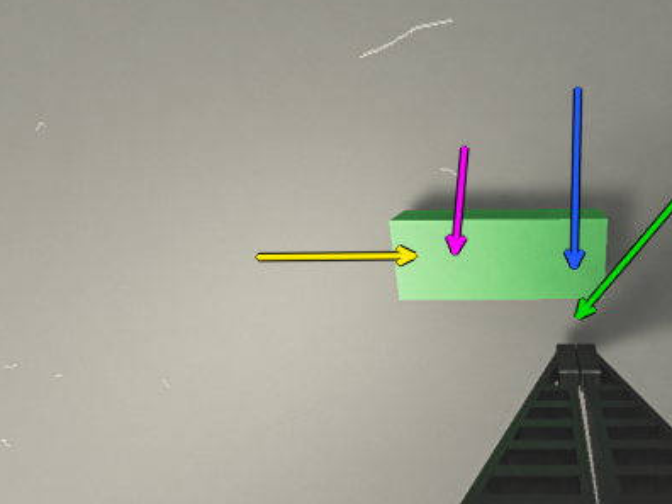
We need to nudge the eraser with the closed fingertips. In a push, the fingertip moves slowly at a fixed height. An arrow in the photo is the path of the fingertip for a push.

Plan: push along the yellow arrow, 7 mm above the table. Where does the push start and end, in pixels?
From (259, 257) to (413, 255)

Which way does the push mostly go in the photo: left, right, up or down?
right

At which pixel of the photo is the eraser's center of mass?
(501, 253)

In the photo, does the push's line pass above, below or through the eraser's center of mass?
Through it

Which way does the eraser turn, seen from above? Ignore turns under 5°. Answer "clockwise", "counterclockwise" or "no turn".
no turn
